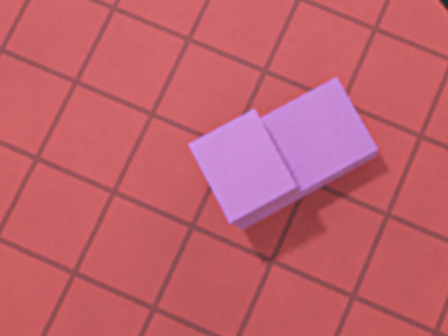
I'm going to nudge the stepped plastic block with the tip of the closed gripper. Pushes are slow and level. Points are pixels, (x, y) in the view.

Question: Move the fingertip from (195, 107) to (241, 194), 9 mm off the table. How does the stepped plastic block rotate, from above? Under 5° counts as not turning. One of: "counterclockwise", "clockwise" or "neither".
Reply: counterclockwise
